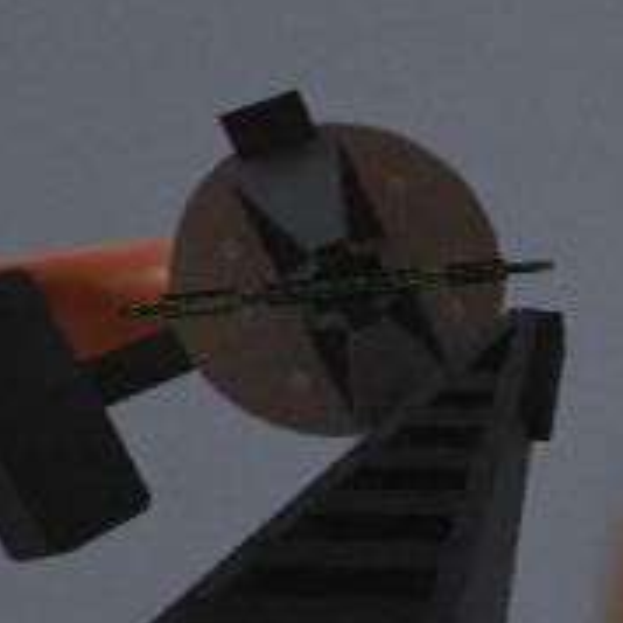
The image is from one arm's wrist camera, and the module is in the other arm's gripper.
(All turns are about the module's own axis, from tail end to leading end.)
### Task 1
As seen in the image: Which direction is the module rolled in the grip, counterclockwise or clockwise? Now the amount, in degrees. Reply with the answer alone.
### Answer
Clockwise, 17°
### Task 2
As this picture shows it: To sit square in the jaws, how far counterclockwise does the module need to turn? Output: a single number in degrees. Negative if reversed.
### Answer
17
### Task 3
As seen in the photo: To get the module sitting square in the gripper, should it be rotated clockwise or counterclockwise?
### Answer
Counterclockwise
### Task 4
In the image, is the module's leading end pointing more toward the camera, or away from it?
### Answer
Toward
